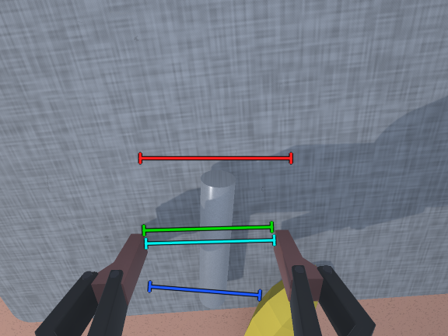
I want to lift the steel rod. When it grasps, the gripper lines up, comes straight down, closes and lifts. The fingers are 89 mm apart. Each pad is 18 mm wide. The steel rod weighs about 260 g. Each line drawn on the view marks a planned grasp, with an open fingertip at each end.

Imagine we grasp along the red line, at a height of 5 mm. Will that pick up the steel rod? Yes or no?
No
